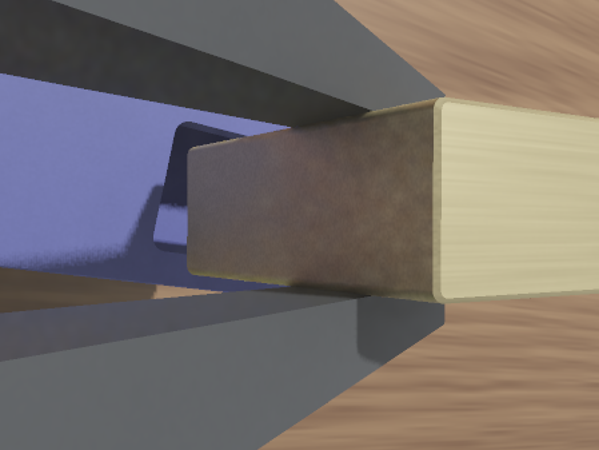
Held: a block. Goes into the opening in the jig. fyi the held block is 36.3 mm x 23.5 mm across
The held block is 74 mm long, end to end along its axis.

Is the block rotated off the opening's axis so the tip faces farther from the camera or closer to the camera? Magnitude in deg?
3 deg farther
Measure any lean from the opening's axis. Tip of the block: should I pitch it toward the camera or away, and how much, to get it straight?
Toward, 3°
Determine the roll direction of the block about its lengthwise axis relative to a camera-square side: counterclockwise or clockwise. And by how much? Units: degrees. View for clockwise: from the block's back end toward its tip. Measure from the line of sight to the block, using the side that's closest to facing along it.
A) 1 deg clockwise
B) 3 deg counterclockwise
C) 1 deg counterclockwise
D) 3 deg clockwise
D
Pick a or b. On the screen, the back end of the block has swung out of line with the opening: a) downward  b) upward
b
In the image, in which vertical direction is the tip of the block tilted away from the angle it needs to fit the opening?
Down
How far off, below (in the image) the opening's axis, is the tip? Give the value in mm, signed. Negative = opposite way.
1.1
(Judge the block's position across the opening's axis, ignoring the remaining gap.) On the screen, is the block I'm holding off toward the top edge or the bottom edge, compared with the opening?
bottom
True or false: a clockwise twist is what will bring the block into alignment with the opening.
True
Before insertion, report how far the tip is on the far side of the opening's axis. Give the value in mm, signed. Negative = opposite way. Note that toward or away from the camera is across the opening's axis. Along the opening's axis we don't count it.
-0.9
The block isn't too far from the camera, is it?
No, it isn't.
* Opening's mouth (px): x=253, y=201
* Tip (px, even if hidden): x=275, y=212
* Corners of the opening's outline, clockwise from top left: x=177, y=118, x=342, y=159, x=318, y=272, x=150, y=249
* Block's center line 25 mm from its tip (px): x=343, y=210
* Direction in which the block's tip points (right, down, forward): [-0.62, -0.01, 0.78]
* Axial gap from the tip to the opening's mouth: 11.9 mm
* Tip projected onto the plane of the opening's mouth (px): x=248, y=205
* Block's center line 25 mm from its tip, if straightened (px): x=344, y=230
